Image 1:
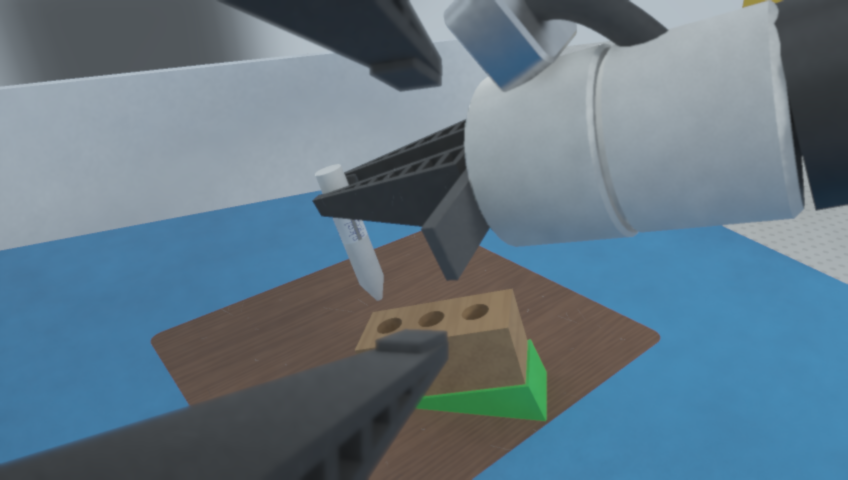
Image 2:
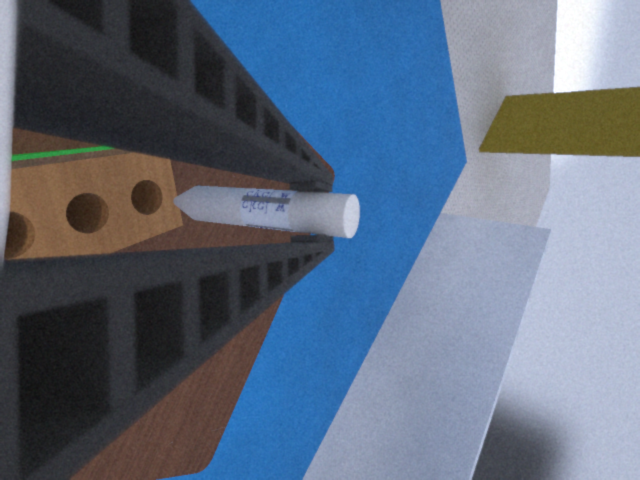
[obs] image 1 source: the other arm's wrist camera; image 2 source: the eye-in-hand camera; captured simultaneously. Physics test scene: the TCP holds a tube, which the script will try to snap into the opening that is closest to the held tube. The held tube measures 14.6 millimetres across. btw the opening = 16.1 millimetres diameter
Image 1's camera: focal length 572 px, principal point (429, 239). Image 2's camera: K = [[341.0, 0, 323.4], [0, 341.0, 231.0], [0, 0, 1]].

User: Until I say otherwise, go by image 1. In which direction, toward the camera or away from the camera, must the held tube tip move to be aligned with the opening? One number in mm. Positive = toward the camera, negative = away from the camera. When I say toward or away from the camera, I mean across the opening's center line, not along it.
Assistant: 0.5
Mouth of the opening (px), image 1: (389, 325)
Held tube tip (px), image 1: (379, 298)
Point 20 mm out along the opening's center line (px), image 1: (378, 297)
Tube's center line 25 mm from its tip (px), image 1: (364, 262)
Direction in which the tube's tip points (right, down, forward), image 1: [0.30, 0.87, 0.39]
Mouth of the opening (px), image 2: (147, 197)
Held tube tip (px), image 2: (176, 201)
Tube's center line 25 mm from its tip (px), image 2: (220, 205)
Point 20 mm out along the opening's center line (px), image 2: (178, 200)
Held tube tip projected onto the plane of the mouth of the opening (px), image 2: (147, 198)
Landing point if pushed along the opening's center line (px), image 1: (389, 324)
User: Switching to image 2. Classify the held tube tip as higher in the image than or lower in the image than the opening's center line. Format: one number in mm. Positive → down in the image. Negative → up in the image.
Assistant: 0.6
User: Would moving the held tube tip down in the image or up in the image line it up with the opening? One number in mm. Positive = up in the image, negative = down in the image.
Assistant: 0.6
